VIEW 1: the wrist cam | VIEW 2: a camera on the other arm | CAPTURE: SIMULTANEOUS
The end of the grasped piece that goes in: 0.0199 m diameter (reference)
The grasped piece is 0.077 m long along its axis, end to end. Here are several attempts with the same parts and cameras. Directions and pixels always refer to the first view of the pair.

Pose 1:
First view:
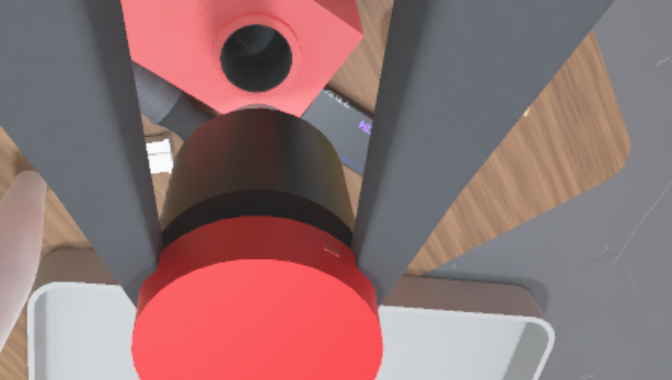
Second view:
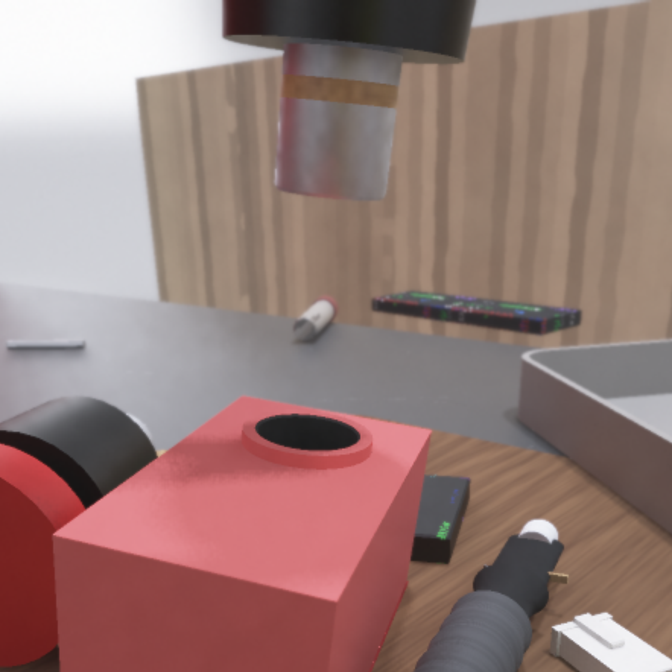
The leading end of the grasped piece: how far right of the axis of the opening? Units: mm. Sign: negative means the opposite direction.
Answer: 0.3

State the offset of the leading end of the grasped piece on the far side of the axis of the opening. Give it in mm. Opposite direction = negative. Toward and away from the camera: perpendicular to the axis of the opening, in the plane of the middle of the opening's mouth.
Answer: 0.0

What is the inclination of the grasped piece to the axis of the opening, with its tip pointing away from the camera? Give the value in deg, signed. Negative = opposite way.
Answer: 0

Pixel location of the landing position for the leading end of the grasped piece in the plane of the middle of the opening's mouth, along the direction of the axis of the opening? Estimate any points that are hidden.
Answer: [257, 59]

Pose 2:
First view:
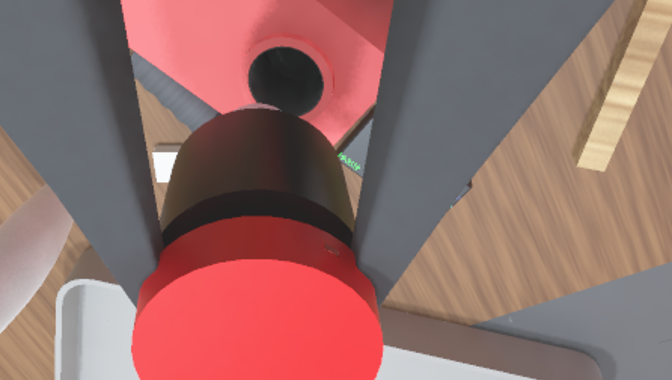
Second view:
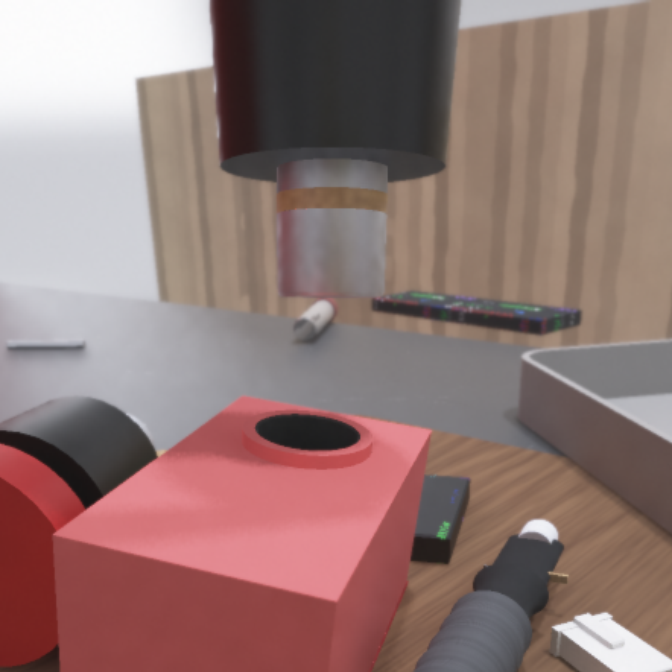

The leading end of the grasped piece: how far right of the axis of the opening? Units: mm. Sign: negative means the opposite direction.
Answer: -1.3

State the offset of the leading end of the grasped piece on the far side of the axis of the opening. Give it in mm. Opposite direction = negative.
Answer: 1.9

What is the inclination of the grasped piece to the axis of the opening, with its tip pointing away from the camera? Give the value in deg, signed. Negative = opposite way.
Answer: 5

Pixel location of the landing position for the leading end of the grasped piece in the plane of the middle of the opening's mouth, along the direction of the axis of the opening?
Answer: [278, 86]
